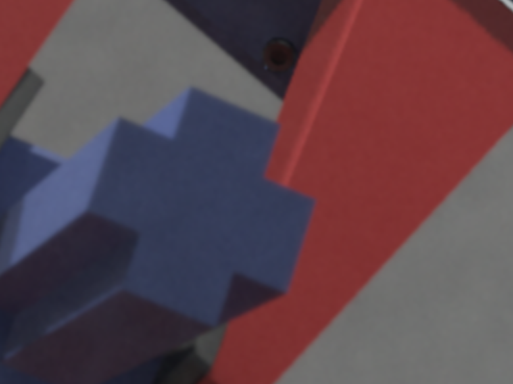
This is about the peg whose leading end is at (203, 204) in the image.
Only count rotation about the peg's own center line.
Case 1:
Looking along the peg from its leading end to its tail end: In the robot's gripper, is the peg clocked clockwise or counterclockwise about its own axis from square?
counterclockwise
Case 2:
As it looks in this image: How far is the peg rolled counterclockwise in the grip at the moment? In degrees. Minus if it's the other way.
18
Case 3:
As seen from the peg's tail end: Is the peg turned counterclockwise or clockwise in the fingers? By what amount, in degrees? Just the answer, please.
18° clockwise
